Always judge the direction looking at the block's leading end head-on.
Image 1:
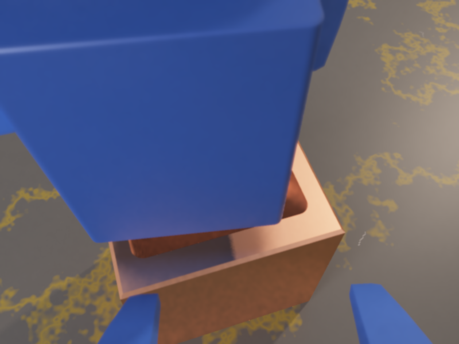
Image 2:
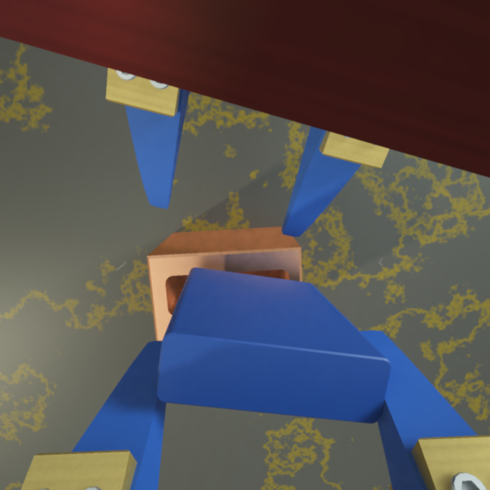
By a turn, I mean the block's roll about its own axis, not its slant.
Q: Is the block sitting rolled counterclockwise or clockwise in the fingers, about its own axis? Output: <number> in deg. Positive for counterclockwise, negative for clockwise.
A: 12

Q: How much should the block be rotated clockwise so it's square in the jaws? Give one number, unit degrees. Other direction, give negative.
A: 12
